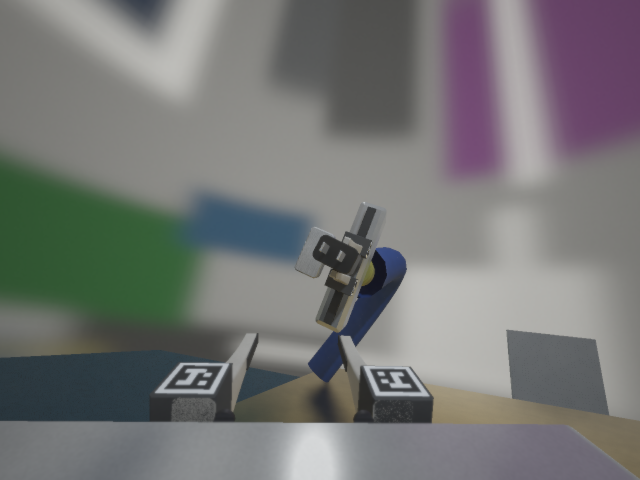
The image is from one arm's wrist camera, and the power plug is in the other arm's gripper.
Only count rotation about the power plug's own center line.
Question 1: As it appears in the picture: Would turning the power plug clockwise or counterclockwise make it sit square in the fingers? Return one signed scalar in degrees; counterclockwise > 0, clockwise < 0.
6

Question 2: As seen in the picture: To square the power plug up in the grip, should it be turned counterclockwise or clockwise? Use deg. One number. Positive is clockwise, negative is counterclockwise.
-6
